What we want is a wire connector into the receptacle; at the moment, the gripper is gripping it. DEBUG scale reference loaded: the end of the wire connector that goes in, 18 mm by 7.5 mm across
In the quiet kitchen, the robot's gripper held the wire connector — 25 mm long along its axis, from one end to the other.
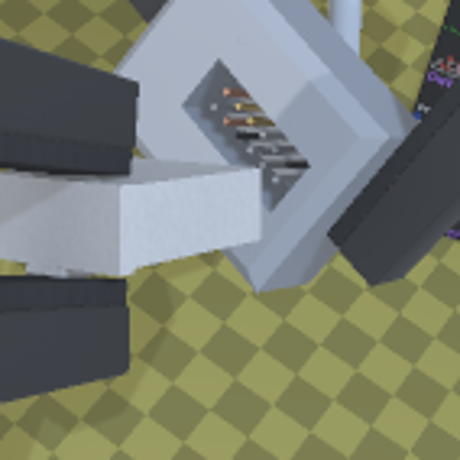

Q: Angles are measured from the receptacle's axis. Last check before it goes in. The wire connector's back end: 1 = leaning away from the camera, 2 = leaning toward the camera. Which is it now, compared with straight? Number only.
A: 1
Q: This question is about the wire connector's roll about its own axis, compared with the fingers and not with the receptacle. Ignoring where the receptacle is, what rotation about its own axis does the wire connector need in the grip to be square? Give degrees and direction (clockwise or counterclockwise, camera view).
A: 3° counterclockwise
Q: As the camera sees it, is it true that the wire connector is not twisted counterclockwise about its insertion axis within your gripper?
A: Yes
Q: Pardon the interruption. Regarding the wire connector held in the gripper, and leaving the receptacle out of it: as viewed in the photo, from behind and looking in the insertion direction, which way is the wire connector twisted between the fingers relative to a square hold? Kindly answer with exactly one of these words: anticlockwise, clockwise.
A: clockwise
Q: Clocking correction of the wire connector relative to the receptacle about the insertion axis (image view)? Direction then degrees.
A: CW 41 deg
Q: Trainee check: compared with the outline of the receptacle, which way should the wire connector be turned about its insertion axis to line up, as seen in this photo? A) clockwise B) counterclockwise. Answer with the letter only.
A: A
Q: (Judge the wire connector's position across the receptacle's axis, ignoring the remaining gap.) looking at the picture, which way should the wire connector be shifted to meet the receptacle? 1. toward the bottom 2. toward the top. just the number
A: 2
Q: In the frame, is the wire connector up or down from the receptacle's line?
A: It's down from the line in the frame.
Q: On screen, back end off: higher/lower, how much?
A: Lower, 4°
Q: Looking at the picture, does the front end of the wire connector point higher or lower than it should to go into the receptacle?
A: higher
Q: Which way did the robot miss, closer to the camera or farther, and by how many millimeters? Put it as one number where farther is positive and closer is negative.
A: -3 mm
